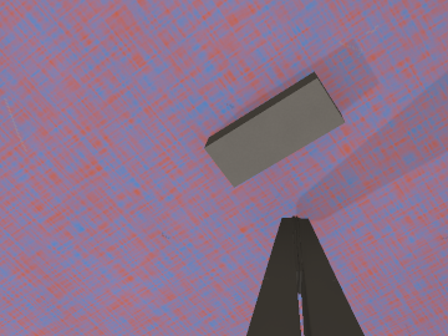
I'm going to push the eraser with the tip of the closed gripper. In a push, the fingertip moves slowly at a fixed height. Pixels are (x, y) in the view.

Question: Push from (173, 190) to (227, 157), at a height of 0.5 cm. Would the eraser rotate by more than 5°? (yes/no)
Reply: no
